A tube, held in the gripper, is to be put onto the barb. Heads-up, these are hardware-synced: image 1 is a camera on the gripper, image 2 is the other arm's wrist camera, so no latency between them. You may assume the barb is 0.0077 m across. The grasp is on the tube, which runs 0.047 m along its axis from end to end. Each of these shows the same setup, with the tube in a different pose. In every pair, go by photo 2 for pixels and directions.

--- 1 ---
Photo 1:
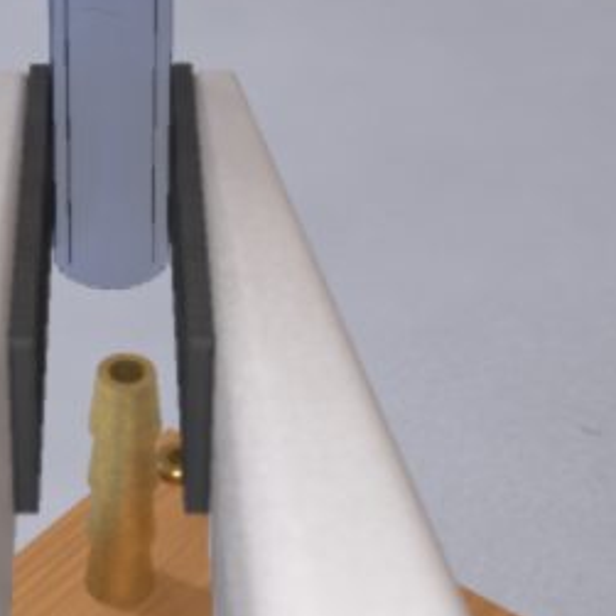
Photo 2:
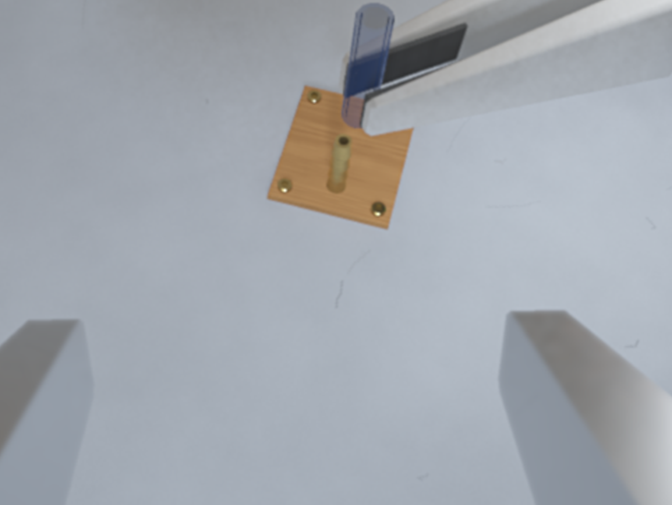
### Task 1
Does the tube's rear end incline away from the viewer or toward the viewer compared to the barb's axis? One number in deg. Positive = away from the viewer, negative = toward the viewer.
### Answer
-1.8
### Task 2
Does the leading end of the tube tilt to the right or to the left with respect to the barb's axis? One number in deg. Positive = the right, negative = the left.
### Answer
0.2

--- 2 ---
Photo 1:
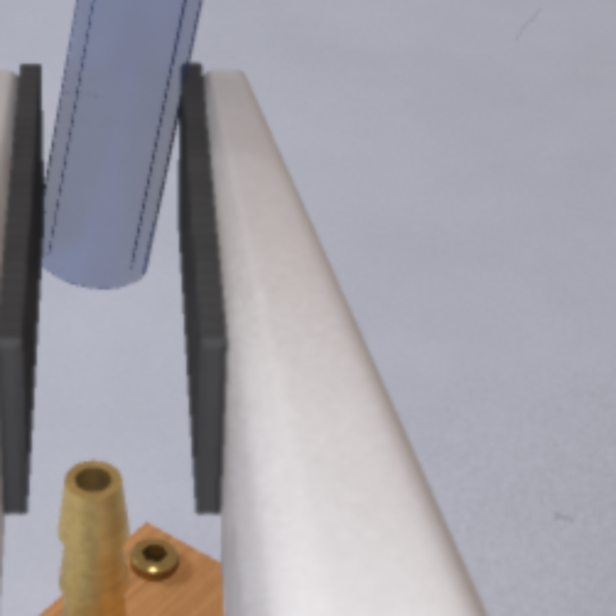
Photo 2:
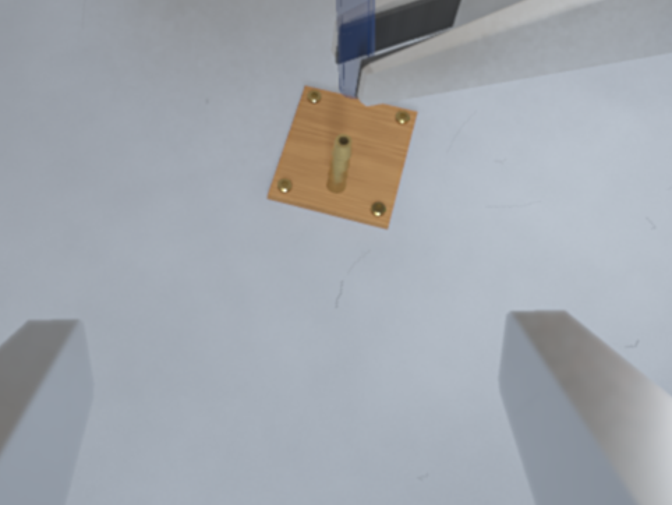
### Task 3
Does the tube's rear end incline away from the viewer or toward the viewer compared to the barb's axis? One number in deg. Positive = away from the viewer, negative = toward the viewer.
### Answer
6.5
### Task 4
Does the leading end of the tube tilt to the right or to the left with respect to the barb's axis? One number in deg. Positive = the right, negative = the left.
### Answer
7.6
